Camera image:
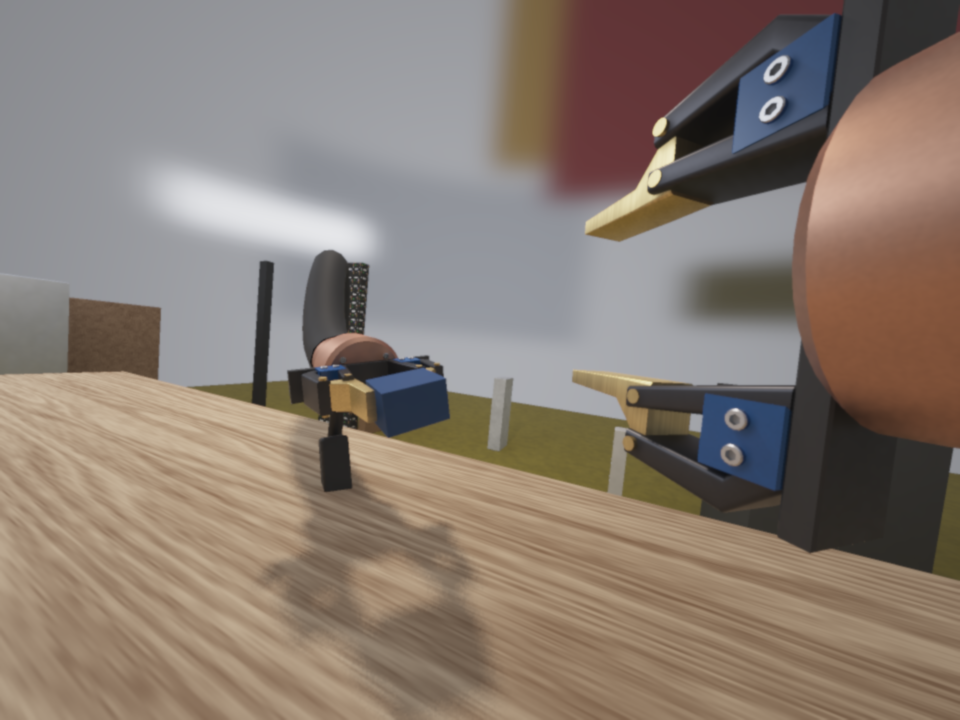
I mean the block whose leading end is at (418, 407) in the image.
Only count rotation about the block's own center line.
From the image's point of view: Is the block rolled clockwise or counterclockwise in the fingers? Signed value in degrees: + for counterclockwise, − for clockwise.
5
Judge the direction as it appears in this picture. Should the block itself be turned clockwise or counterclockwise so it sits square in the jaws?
clockwise
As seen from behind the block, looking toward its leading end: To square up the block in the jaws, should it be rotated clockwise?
no
